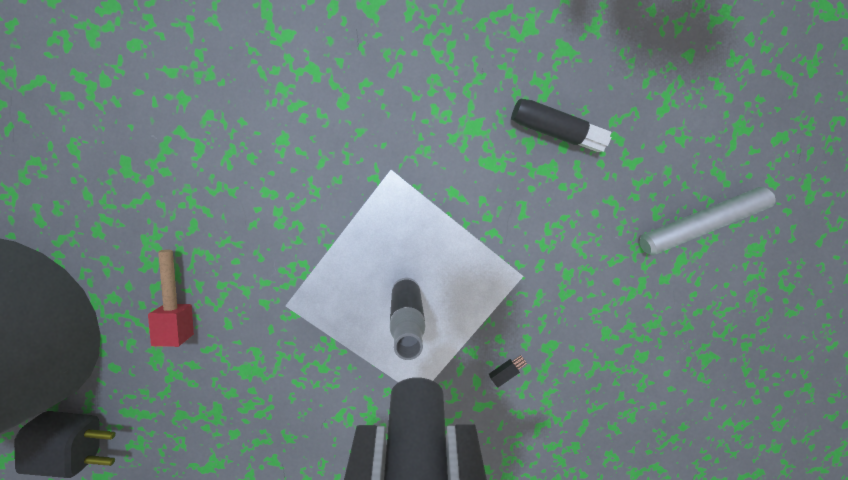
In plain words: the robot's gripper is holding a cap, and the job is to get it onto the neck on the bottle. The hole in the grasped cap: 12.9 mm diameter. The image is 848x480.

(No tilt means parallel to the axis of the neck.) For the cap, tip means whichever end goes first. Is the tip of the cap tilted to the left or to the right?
The tip is tilted to the right.

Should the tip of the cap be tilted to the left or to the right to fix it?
The tip should be tilted to the left.

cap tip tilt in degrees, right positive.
4

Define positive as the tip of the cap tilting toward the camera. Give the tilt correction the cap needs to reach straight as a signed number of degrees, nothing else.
-21

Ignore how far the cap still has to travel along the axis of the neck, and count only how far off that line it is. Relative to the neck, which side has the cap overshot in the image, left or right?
Right

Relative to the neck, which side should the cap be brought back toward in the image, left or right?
Left

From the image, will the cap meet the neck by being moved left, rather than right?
Yes
